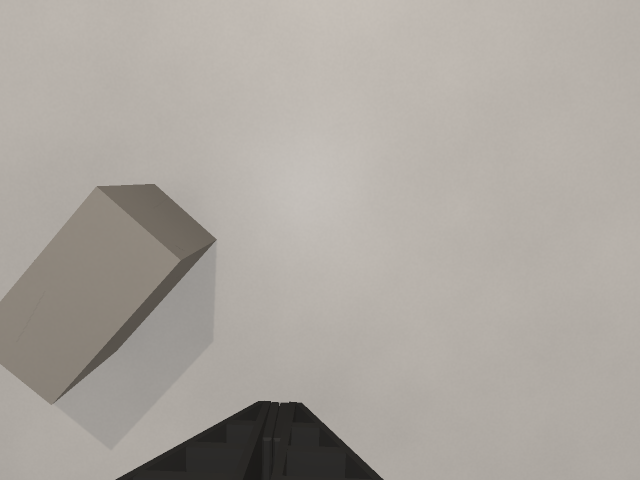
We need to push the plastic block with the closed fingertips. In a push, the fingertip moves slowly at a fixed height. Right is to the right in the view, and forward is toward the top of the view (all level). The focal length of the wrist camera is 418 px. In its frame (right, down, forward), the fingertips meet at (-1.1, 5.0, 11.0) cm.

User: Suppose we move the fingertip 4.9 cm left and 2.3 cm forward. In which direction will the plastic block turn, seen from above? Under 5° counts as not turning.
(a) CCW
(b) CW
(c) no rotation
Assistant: b
